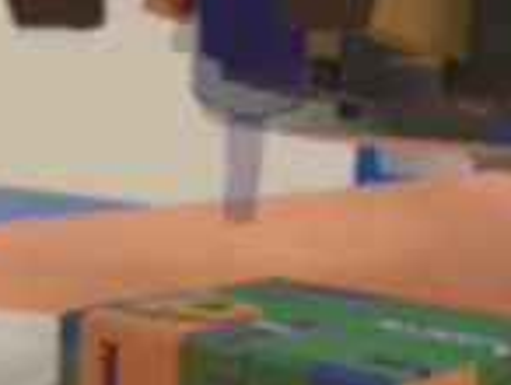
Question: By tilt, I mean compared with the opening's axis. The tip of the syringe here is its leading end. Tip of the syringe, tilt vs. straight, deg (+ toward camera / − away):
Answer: -20°
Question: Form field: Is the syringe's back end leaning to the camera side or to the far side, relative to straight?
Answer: The back end leans 20° to the camera side.
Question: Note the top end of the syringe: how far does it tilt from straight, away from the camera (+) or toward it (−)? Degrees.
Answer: -20°
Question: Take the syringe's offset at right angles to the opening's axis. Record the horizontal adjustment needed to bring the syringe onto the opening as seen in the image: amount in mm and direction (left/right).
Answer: 3.3 mm left
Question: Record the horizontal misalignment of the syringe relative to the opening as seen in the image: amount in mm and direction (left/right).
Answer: 3.3 mm right
